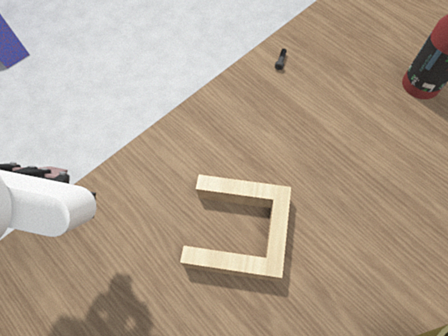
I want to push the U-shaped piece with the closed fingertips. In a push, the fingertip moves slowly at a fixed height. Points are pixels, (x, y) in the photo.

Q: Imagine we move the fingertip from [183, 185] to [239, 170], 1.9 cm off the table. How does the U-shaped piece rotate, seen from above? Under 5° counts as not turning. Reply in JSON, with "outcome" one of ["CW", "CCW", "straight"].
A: {"outcome": "CW"}
